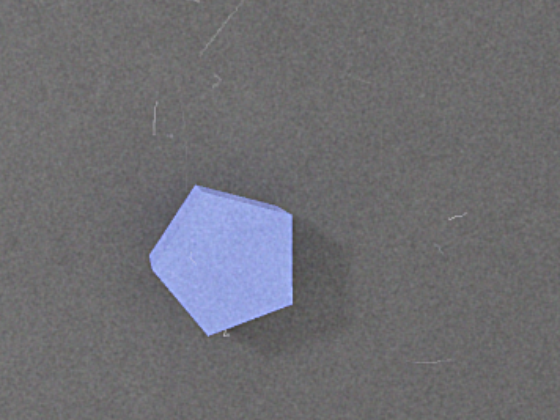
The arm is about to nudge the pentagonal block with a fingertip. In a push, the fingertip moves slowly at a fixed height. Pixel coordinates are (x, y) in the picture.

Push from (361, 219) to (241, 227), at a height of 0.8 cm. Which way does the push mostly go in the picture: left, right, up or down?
left

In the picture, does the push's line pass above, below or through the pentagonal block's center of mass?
Above it

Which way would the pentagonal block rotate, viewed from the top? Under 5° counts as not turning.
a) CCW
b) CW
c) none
a
